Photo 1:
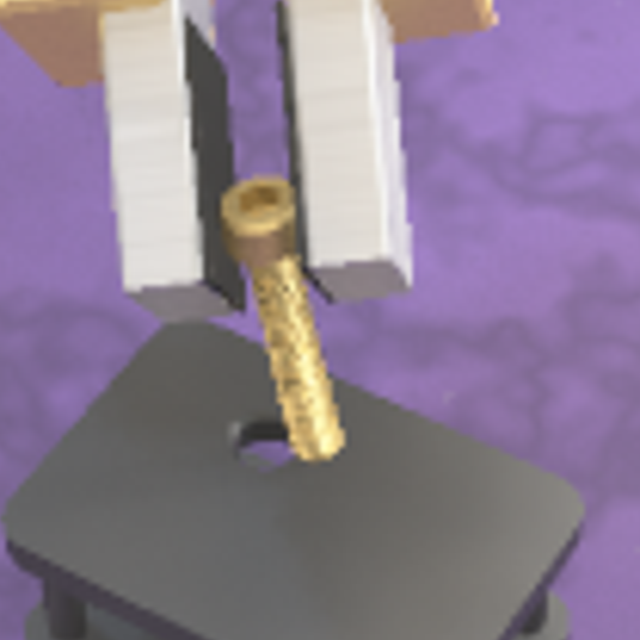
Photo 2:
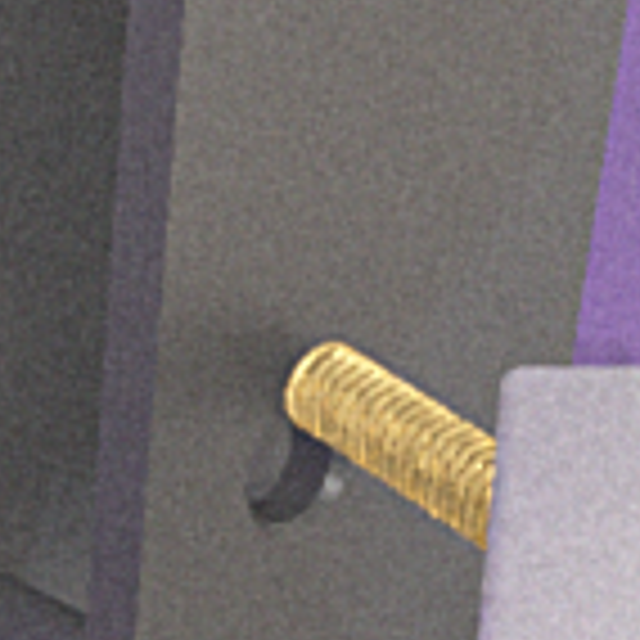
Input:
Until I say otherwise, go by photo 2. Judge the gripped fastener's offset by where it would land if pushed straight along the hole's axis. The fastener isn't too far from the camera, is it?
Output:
No, it isn't.
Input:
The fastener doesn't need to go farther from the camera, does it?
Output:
Yes, it does.
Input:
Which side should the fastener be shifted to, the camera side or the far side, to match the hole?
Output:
The far side, 3 mm.
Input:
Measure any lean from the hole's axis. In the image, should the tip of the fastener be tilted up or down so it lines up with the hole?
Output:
down
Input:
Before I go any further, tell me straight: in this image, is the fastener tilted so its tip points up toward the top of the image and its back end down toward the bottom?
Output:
Yes
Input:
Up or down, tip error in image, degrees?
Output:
Up 10°
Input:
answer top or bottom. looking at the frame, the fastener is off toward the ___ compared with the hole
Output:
top
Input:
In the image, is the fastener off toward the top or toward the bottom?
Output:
Top
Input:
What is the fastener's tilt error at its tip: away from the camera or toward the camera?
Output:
The tip is off by 4° toward the camera.
